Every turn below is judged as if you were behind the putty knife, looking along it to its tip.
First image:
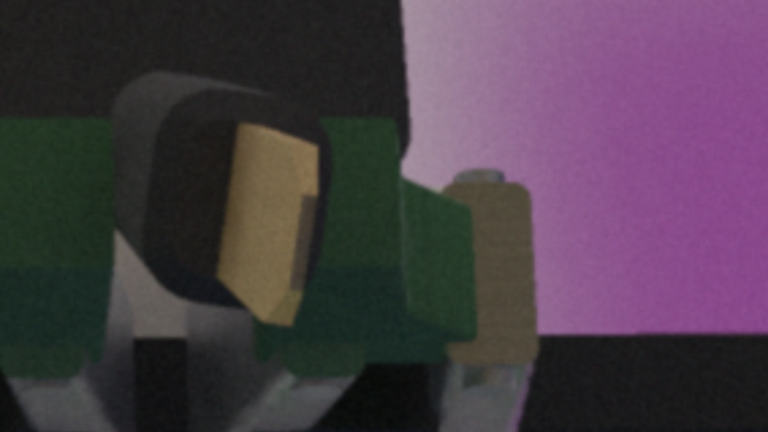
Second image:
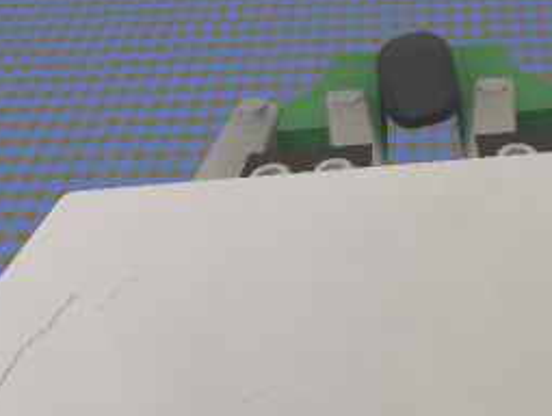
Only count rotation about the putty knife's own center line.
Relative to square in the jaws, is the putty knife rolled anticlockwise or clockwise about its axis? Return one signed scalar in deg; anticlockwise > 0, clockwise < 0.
+8
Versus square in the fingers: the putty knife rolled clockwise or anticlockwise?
anticlockwise
